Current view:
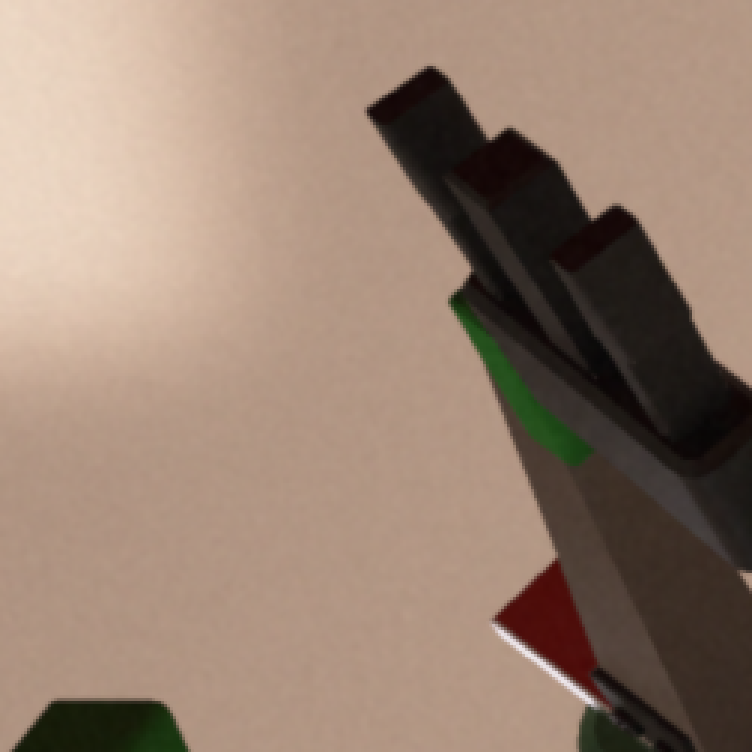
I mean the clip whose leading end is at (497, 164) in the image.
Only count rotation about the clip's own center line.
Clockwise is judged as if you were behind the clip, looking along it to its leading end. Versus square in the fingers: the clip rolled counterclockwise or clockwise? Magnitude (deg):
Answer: 5 deg counterclockwise
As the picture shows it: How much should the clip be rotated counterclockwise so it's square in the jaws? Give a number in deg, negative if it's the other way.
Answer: 5
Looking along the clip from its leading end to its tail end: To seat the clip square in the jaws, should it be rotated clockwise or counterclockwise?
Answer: Counterclockwise
